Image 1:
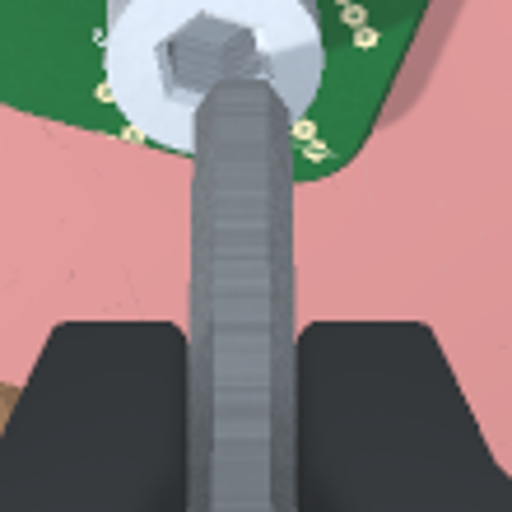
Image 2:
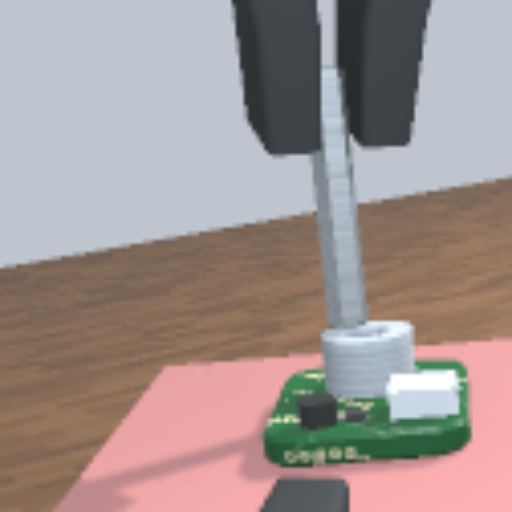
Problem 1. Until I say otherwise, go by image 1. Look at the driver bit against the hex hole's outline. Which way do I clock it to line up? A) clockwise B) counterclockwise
A
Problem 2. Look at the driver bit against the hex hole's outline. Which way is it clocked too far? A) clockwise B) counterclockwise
B
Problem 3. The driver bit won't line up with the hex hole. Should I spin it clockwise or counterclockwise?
Spin it 20° clockwise.
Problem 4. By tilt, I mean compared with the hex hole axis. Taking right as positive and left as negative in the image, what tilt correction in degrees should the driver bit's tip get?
-2°
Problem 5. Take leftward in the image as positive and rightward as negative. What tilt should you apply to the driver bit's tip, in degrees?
2°
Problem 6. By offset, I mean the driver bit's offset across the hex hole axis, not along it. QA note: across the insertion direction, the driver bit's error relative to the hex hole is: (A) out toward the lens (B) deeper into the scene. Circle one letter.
B
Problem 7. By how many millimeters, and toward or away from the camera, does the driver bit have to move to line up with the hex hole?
4 mm toward the camera.
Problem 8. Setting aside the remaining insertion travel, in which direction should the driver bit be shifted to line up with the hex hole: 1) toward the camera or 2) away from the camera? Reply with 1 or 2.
1
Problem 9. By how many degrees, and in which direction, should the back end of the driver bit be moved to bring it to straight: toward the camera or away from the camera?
8°, toward the camera
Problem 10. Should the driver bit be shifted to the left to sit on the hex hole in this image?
Yes
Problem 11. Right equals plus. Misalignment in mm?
2 mm
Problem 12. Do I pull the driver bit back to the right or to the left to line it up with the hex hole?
left
